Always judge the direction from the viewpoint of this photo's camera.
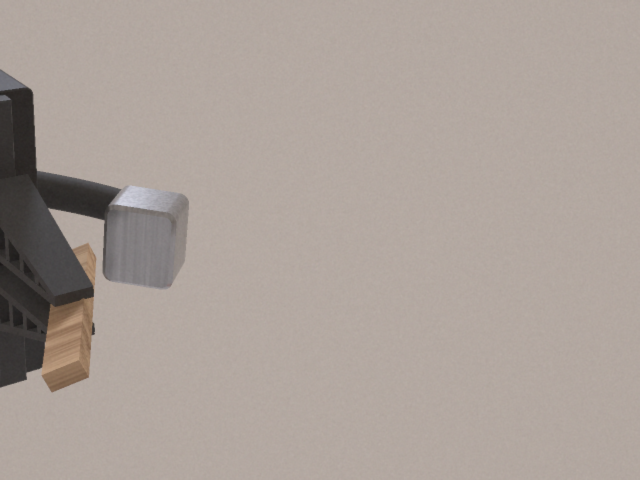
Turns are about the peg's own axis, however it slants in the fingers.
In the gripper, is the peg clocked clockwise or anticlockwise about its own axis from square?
anticlockwise
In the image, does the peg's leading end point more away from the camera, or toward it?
toward
